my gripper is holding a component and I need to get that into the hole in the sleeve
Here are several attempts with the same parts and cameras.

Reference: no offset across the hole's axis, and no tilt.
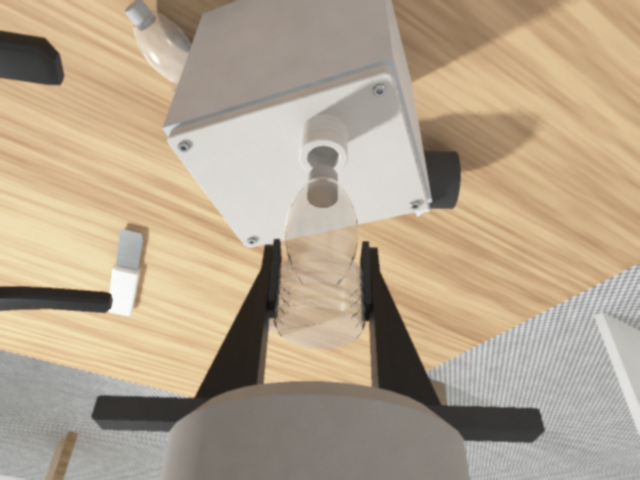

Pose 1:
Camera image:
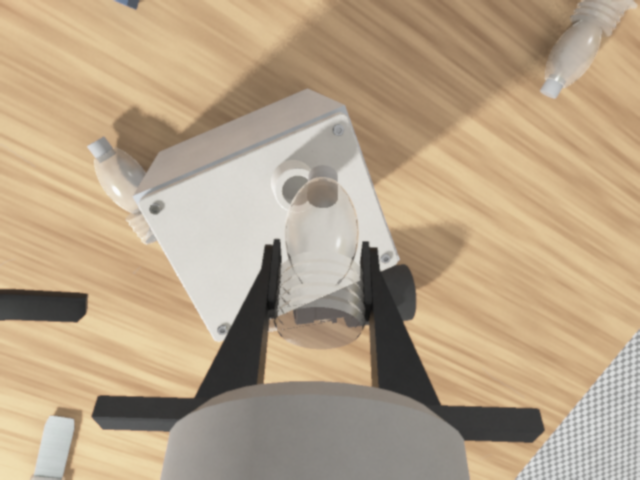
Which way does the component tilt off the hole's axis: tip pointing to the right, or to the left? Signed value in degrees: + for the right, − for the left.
10
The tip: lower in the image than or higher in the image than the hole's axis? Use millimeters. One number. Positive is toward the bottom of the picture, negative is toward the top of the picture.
-9
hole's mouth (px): (297, 190)
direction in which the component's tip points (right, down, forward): [0.03, -0.77, 0.64]
